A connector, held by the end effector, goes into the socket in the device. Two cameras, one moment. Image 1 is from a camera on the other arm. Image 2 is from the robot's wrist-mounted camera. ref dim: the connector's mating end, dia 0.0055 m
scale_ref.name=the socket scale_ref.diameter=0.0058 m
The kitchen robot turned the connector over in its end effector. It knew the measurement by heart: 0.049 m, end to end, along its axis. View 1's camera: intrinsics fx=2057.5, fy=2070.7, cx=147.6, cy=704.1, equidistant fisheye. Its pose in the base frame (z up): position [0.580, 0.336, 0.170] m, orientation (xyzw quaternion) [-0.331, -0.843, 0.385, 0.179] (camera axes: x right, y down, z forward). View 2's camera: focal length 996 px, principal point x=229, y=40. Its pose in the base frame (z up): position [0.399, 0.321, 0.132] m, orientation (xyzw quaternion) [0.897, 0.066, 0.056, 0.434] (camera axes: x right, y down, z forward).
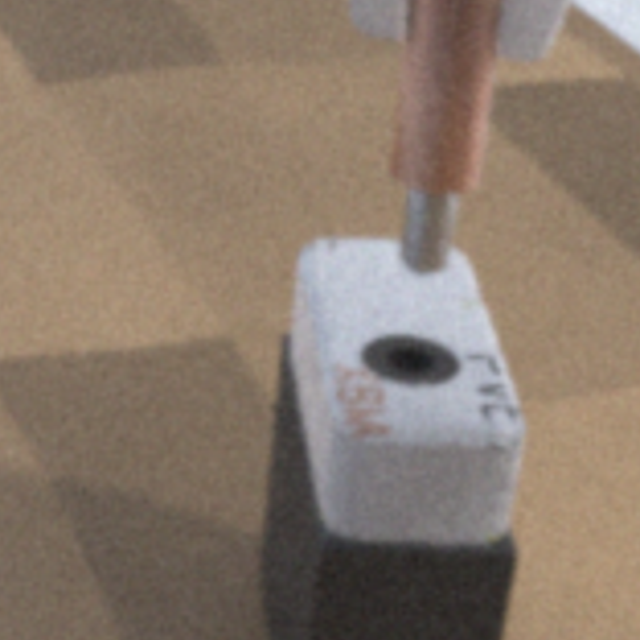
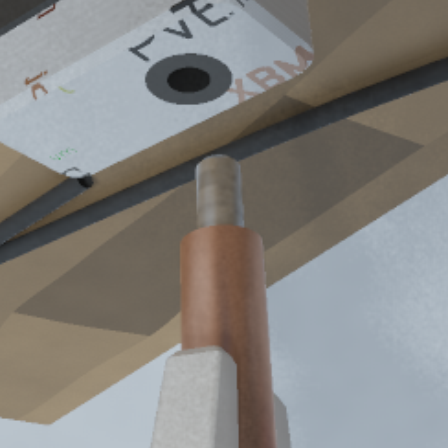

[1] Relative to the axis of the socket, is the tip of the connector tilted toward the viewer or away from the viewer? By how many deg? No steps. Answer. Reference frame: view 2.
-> 0°
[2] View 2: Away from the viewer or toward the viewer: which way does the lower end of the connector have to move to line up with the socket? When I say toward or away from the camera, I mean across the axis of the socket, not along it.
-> away
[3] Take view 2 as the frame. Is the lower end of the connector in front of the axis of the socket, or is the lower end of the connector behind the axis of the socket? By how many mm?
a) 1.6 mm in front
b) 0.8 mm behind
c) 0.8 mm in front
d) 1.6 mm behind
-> a
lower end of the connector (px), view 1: x=422, y=266
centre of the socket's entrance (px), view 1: x=410, y=360
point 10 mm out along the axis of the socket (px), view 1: x=420, y=282
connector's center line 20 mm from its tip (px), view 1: x=444, y=97
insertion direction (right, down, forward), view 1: [-0.05, 0.77, 0.64]
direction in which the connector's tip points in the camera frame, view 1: [-0.05, 0.77, 0.64]
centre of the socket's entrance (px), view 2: x=188, y=79
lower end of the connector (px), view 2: x=218, y=162
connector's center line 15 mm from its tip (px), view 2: x=222, y=276
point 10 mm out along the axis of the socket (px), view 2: x=190, y=144
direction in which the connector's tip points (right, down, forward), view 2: [-0.04, -0.79, 0.62]
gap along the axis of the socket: 13.9 mm
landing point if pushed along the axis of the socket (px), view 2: x=214, y=71
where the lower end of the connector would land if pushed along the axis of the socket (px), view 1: x=408, y=376
